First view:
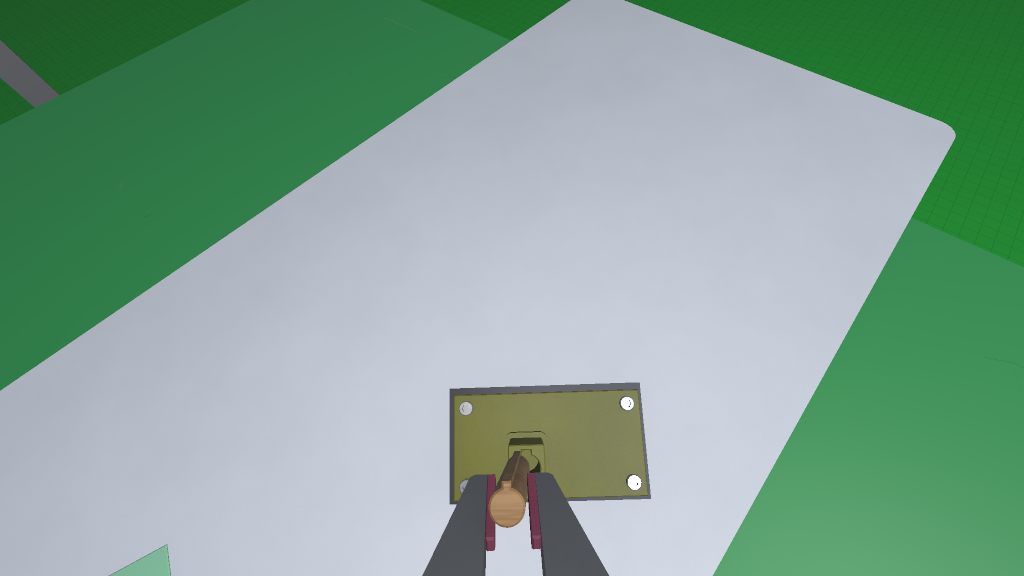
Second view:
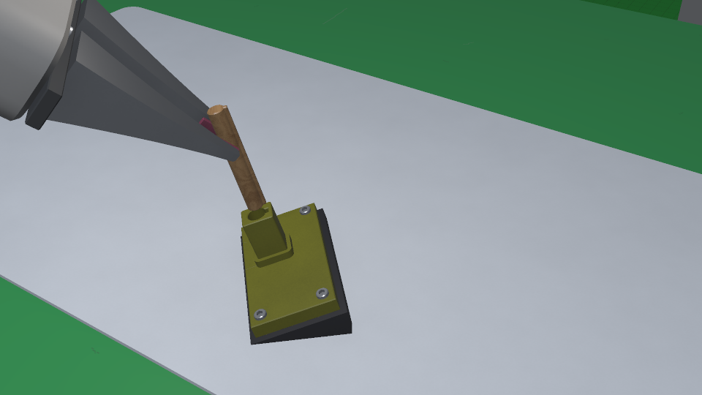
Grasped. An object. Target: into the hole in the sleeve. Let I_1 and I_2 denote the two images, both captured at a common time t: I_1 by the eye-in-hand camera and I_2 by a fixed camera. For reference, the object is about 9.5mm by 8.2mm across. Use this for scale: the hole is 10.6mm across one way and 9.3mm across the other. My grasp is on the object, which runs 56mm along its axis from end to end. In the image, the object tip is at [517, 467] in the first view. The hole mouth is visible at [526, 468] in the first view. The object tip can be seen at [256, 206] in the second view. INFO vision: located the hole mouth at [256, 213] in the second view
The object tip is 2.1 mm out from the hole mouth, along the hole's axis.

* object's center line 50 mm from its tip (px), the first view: [508, 501]
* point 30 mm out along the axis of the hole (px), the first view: [527, 487]
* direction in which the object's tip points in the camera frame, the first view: [0.06, 0.25, 0.97]
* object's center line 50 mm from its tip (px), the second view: [220, 120]
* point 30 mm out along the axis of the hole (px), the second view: [234, 165]
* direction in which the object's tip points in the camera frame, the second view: [0.26, 0.78, 0.56]
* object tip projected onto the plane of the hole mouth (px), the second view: [257, 209]
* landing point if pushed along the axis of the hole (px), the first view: [518, 466]

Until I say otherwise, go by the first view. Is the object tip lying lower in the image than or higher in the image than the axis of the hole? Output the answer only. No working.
higher

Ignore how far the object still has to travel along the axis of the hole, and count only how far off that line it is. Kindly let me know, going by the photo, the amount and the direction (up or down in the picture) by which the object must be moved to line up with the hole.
Down, 1 mm

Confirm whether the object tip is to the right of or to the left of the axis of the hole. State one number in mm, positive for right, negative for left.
-3

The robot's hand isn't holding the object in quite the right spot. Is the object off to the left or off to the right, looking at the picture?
It's off to the left.

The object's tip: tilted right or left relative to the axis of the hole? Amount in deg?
right, 2°

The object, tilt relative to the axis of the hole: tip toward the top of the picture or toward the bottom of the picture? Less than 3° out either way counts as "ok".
ok

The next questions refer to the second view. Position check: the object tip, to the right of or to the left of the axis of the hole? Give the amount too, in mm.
right, 1 mm
